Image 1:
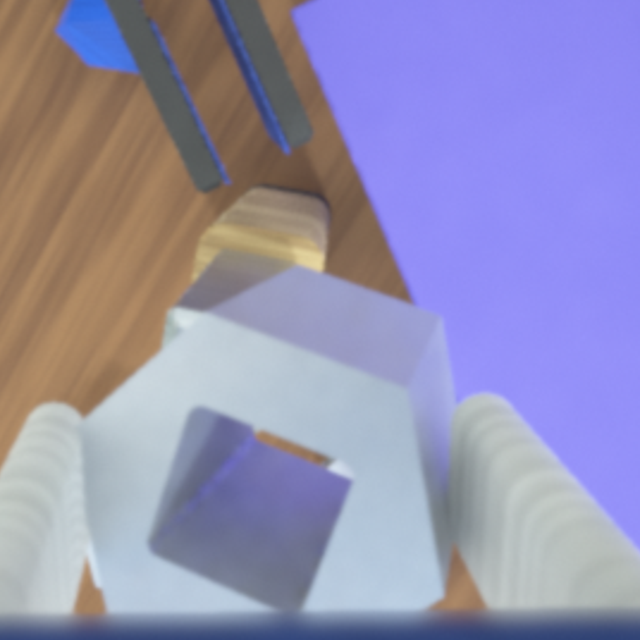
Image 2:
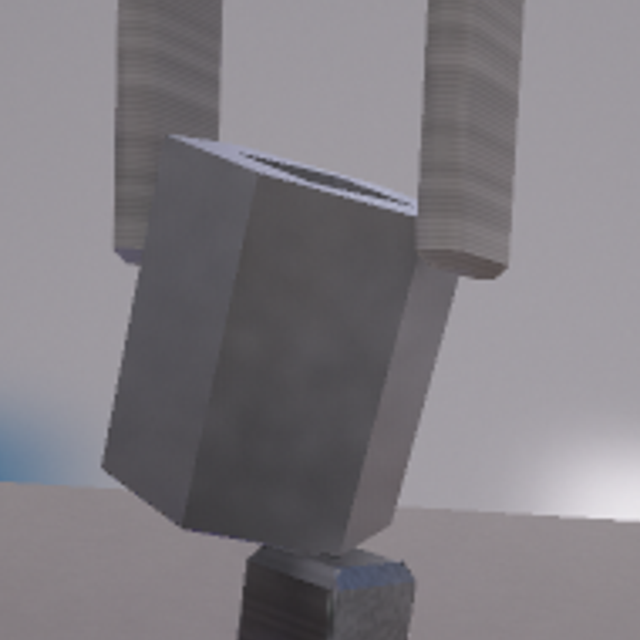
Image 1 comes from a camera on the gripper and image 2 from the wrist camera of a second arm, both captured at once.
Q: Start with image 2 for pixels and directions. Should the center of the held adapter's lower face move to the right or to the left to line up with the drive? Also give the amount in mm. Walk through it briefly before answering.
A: Leading end at (250, 499), drive at (334, 553)
Gap along the axis ≈ 2.7 mm
Pushed straight on, it lands at (248, 524)
Its miss has a component of 89.8 px to the left
Scale that way ≈ 9.84 px/mm
Offset = 89.8 / 9.84 = 9.1 mm
=> 9.1 mm right
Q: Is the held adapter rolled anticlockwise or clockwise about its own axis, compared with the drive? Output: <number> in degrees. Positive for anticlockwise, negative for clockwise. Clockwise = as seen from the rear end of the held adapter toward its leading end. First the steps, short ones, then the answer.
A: Across its leading end, its midline runs from (139, 499) to (347, 500)
Matched to the drive, that would run from (149, 506) to (338, 494)
So it's rolled about 7° clockwise
=> -7
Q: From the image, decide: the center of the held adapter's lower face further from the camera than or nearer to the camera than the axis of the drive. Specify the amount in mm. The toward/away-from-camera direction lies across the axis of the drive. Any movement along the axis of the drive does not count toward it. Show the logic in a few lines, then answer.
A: Image 2: leading end at (250, 499), drive at (334, 553)
Image 1: leading end at (326, 406), drive at (212, 375)
Let g be the gap along the axis, d the offset away from image 2's camera, and s the offset to the right in image 2
s ≈ -9.1 mm
In image 2 it looks 4.4 mm out along the axis: 0.98 g + 0.21 d + 0.01 s = 4.4
In image 1 it looks 12.3 mm across the axis (right is positive): 0.86 d - 0.52 s = 12.3
Solving: g = 2.7 mm, d = 8.8 mm
=> 8.8 mm further
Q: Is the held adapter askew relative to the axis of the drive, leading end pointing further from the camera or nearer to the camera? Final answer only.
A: further
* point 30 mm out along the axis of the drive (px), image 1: (165, 472)
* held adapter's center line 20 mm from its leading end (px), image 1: (284, 460)
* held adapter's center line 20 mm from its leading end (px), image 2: (294, 314)
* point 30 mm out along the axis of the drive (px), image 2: (376, 248)
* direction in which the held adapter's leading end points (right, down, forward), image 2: [-0.28, 0.90, 0.33]
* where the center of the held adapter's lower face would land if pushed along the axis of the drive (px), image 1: (326, 398)
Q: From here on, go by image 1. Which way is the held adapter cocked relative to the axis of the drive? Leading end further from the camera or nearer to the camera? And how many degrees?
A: 0°
